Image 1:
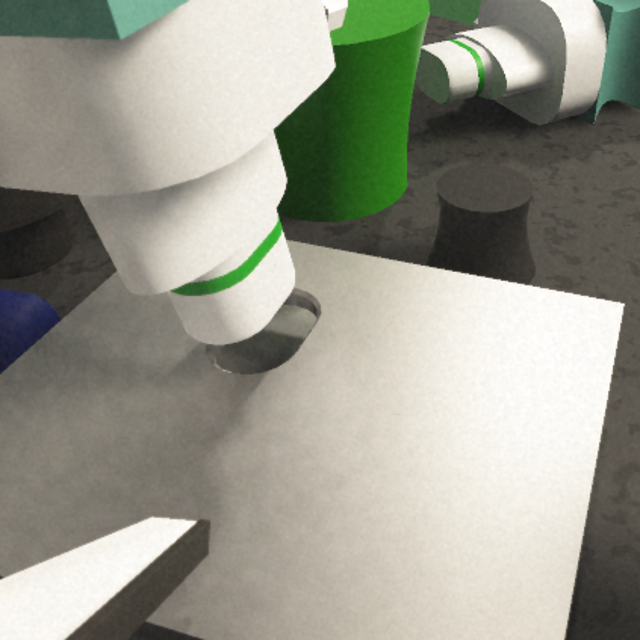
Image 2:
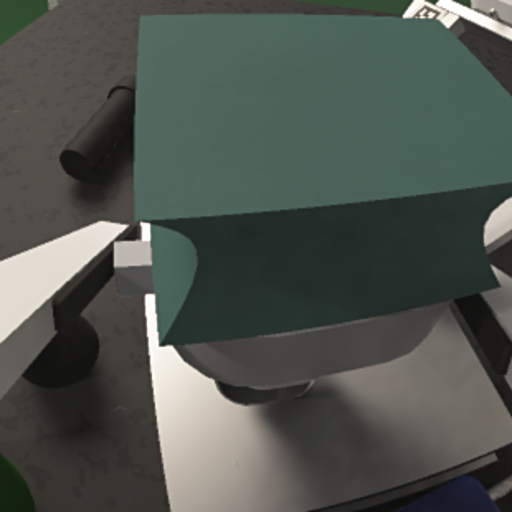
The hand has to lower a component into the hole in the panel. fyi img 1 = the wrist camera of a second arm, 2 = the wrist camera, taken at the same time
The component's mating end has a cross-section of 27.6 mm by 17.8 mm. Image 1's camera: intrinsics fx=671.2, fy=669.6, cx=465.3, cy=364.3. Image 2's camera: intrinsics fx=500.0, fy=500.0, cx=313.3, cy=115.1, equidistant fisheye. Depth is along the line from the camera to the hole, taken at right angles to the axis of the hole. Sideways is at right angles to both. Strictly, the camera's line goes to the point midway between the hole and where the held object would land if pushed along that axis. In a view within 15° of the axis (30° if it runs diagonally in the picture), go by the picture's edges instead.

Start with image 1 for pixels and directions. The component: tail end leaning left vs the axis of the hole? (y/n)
yes

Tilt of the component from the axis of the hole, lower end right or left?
right

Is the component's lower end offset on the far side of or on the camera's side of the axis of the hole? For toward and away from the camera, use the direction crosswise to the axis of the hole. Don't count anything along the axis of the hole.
camera's side

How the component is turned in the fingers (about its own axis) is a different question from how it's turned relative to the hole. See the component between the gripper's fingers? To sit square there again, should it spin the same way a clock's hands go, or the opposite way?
It should spin the same way as a clock's hands, by 18°.

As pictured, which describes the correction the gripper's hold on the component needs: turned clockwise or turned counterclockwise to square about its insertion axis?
It needs to be turned clockwise.

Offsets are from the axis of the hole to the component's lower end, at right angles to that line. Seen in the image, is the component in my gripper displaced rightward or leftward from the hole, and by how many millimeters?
Leftward, 3.2 mm

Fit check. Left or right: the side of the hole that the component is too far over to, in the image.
Left

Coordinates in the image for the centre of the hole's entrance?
(265, 327)

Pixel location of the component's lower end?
(243, 302)

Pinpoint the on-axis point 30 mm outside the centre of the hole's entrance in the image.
(236, 207)

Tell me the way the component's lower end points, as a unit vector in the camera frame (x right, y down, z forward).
[0.07, 0.72, 0.69]

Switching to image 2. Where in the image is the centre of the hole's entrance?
(265, 373)

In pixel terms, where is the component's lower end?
(279, 359)

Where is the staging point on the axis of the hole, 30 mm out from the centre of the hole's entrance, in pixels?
(267, 316)

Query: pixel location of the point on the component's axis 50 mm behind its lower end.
(302, 253)

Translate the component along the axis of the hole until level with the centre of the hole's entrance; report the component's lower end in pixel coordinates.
(277, 374)

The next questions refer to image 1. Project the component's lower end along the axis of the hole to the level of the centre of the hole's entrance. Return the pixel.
(252, 336)

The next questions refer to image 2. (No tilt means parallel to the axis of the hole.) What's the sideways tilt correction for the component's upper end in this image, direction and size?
Left, 3°
